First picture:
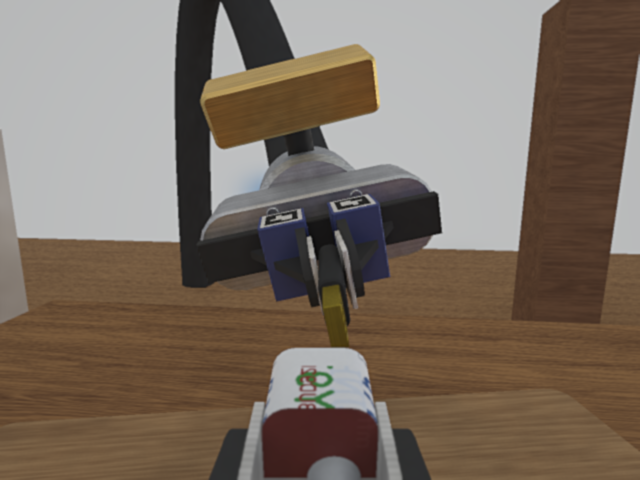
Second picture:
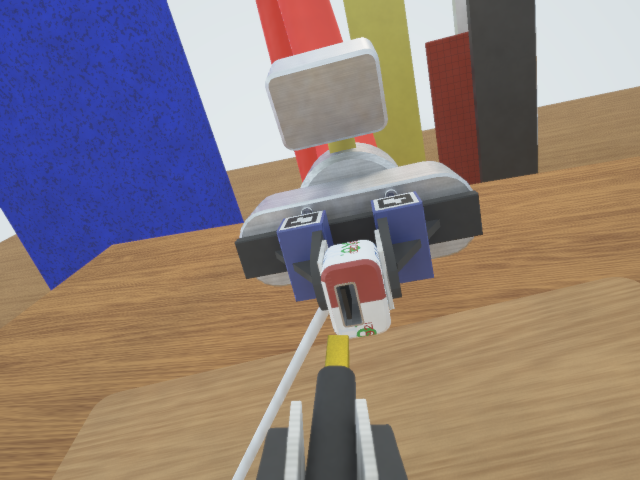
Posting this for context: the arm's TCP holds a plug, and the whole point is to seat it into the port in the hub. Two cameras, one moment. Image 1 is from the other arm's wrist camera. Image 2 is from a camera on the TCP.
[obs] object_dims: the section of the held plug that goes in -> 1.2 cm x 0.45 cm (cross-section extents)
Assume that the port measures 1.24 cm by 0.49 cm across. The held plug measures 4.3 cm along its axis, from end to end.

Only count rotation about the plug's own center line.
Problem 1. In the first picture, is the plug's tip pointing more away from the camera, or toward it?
Toward
